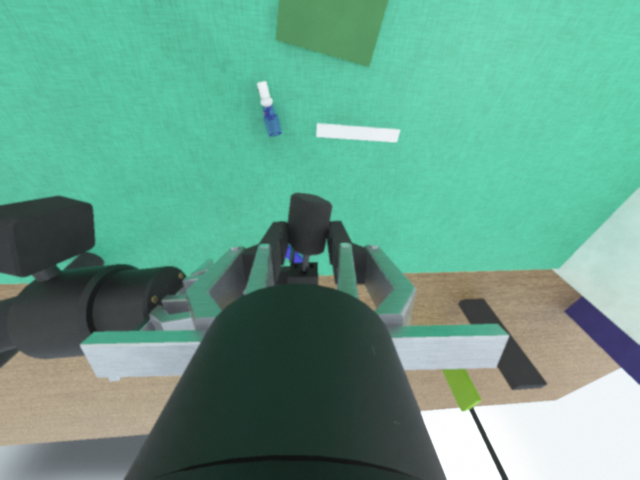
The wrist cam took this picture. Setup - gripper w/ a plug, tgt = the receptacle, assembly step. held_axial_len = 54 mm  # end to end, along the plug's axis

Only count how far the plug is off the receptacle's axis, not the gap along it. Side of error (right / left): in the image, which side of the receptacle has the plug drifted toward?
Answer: Left
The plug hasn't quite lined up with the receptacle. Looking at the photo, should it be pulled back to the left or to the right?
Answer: It should be pulled back to the right.
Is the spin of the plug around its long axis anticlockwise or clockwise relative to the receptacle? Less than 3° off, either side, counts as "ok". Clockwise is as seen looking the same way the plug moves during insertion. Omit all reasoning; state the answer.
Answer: anticlockwise
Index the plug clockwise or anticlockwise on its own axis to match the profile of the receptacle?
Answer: clockwise
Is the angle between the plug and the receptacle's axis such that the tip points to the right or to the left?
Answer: left
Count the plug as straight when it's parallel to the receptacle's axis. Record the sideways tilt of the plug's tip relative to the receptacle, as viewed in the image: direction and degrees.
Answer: Left, 9°
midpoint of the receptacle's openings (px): x=303, y=269
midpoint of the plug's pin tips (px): x=301, y=266
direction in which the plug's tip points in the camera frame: [-0.16, 0.93, 0.34]
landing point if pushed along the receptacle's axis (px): x=301, y=268
